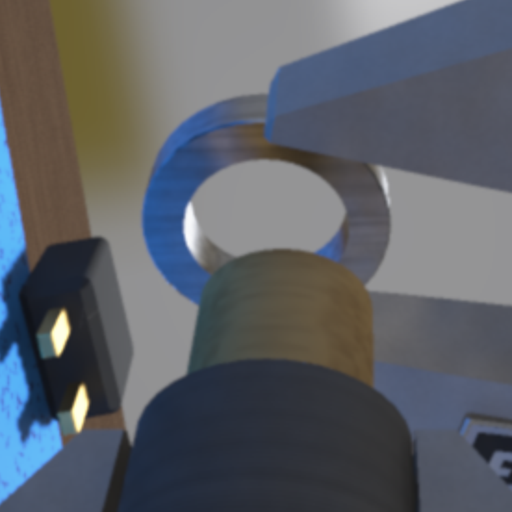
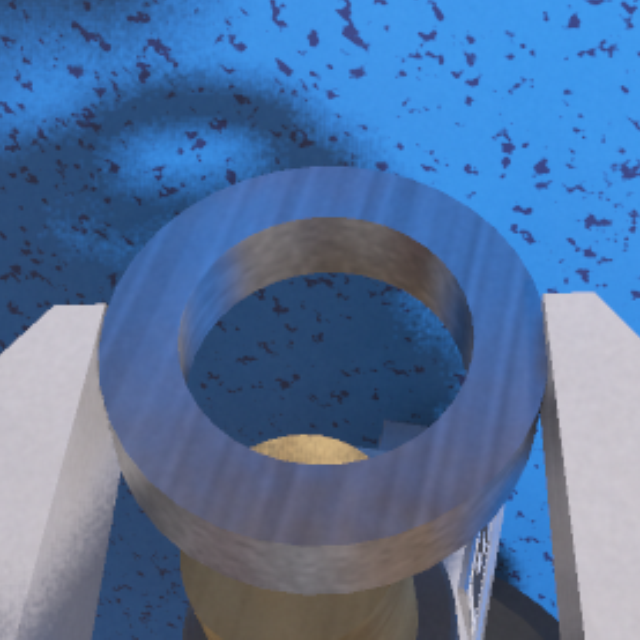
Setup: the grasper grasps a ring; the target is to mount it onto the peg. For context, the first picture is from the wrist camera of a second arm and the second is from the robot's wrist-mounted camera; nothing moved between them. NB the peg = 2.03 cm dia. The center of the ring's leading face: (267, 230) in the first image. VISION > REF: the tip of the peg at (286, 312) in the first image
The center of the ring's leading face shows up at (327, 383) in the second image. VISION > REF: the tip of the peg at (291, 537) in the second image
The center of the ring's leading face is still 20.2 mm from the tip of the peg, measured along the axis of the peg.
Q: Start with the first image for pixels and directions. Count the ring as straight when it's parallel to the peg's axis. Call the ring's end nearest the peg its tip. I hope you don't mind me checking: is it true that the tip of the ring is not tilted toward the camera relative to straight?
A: No

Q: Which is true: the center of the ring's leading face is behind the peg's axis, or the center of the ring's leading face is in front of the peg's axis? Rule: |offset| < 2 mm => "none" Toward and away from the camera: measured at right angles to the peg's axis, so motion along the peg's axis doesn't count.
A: Behind

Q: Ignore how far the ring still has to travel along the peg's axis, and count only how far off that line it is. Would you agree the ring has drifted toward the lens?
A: No

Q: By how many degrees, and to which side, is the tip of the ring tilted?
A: 1.7° to the right

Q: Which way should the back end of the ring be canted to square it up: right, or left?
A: It should be canted right.

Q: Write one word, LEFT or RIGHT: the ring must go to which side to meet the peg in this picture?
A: RIGHT

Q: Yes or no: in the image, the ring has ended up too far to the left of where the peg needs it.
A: Yes
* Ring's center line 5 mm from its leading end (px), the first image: (268, 210)
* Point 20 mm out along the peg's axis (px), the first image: (295, 203)
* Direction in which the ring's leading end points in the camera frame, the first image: [0.04, 0.57, -0.82]
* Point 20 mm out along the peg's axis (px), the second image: (255, 421)
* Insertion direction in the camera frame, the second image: [0.07, 0.73, 0.67]
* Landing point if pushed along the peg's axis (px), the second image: (354, 503)
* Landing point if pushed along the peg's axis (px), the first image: (254, 340)
